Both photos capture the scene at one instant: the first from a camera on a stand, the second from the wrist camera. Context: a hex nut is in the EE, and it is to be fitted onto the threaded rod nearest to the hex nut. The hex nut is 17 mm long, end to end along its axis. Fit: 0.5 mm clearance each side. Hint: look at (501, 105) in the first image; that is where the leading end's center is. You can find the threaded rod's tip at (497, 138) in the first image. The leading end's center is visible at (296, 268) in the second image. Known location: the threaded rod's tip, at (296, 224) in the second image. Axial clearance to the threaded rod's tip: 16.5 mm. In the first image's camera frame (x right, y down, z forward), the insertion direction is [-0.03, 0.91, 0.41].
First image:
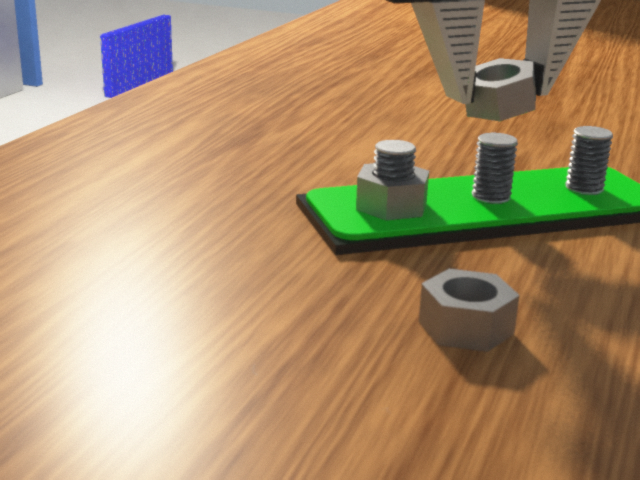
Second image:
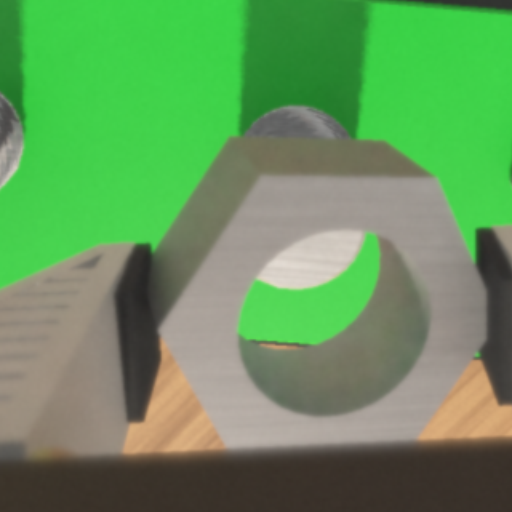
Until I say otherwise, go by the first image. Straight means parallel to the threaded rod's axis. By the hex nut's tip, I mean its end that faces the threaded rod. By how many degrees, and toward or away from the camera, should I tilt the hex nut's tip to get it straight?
9 degrees, toward the camera.
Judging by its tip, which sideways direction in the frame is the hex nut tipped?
Right
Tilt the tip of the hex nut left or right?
Left
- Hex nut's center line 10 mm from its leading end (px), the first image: (499, 86)
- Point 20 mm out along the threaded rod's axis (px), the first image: (502, 98)
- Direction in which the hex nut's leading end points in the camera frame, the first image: [0.20, 0.85, 0.49]
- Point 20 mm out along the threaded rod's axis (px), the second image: (296, 280)
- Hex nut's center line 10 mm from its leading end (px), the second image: (318, 299)
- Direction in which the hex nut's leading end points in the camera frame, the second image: [-0.26, -0.26, 0.93]
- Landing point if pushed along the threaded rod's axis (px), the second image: (296, 223)
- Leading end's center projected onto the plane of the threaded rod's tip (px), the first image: (497, 138)
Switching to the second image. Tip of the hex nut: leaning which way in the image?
Left
